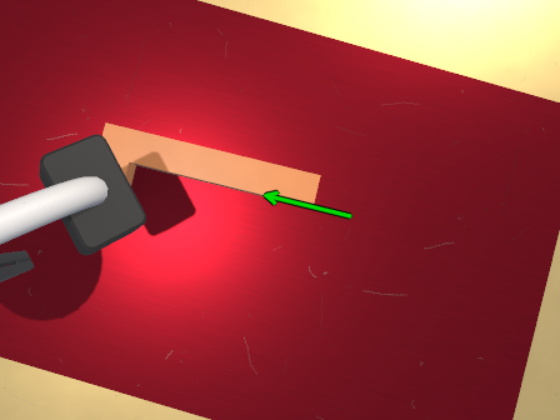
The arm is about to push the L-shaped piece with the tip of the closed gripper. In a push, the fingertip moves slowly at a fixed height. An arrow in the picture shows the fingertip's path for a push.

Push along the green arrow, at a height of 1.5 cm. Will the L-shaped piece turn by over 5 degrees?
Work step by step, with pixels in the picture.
The push goes from (349, 216) to (266, 195).
In the picture, it goes mostly left.
The center of mass is at (183, 174).
The push's line passes through the center of mass.
Pushing left, through the center of mass, slides it with almost no turn.
Answer: No.
